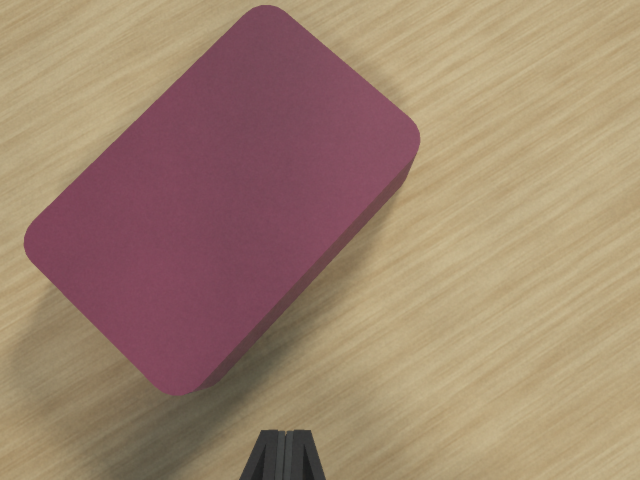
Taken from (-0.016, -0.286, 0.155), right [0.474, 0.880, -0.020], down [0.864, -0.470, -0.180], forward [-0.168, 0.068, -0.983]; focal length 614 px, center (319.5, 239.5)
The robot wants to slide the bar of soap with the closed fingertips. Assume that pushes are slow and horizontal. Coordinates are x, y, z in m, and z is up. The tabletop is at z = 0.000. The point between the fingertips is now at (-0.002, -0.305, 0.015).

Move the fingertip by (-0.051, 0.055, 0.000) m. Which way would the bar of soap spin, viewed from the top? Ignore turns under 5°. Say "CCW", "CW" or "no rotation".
CCW
